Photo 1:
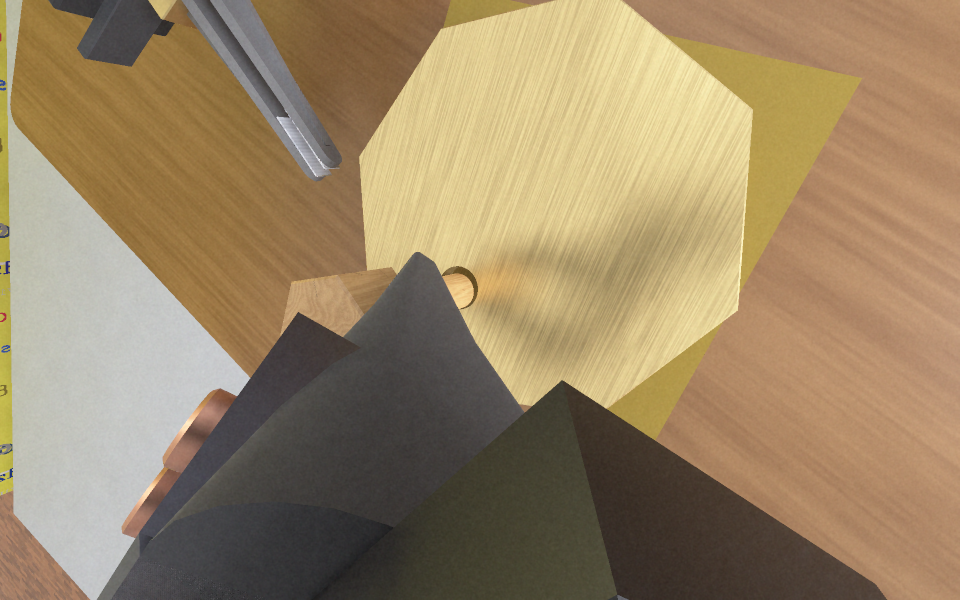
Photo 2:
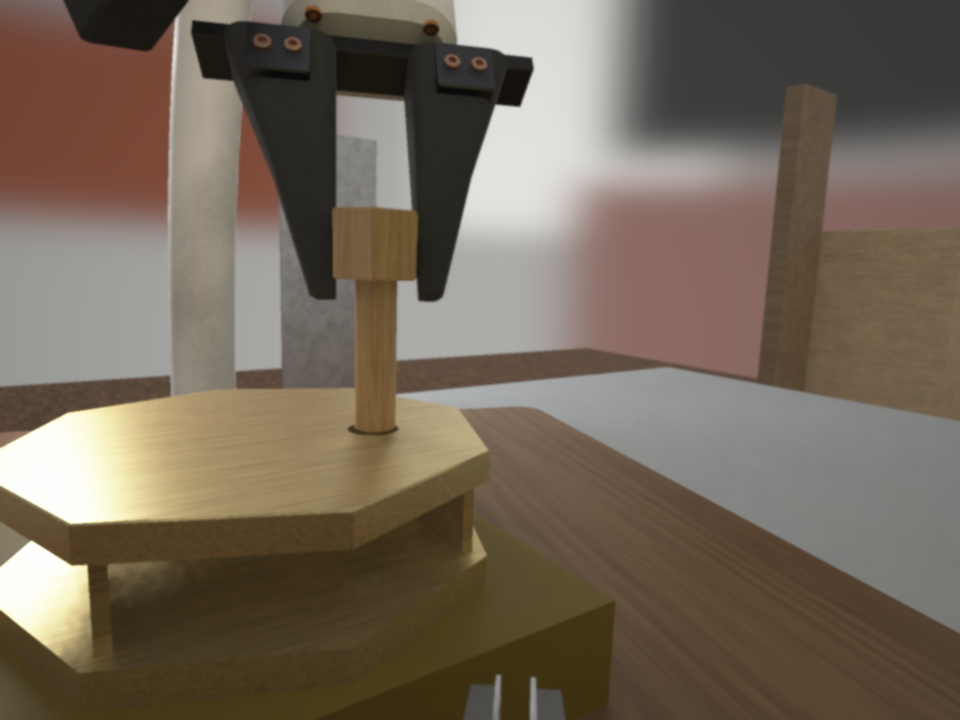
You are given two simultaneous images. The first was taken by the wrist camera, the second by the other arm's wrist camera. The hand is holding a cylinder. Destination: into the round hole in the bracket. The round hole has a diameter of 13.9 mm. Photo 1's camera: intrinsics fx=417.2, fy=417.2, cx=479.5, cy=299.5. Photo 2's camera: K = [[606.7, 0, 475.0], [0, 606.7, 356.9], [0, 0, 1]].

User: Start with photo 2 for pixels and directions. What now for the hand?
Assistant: It's lined up and straight, so guide it straight in.
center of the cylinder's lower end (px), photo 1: x=457, y=290
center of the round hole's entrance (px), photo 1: x=458, y=287
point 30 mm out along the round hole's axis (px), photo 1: x=404, y=303
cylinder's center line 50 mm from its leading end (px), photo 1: x=350, y=323
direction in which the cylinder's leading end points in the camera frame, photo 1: [0.41, -0.16, 0.90]
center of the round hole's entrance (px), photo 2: x=373, y=428
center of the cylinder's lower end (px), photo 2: x=375, y=426
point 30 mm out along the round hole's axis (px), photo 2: x=373, y=319
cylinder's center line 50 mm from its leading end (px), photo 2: x=376, y=241
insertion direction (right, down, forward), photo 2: [-0.03, 0.99, 0.15]
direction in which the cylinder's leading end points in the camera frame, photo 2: [-0.03, 0.99, 0.15]
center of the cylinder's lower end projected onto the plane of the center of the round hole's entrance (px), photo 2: x=375, y=427
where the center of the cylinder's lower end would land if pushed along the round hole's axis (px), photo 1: x=458, y=290
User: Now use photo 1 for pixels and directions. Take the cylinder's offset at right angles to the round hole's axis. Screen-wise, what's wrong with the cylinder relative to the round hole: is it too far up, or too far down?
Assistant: It's too far down on the screen.
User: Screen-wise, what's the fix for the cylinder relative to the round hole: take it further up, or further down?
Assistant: Take it further up on the screen.
